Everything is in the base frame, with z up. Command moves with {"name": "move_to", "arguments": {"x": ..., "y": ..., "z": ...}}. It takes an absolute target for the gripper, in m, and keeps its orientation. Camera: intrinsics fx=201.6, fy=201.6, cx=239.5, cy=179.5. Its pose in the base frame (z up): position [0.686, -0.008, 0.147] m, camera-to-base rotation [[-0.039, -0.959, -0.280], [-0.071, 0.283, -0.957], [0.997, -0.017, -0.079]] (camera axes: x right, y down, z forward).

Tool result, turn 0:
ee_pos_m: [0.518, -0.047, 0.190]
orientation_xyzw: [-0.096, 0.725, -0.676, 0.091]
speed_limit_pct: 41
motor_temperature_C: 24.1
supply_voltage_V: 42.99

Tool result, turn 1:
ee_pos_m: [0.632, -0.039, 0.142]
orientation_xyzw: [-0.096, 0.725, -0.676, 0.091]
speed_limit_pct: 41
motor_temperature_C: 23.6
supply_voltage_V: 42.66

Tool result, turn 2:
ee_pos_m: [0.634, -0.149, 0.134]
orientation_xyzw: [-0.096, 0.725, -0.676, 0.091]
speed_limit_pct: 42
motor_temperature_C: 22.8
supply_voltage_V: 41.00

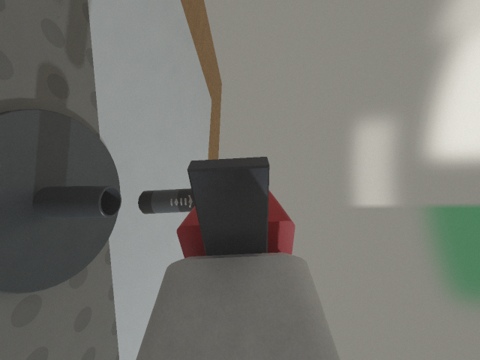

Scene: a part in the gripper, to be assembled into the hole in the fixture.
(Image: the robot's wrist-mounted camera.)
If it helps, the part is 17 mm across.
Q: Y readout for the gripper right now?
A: -0.149
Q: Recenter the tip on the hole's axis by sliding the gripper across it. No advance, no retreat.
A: {"name": "move_to", "arguments": {"x": 0.640, "y": -0.137, "z": 0.134}}
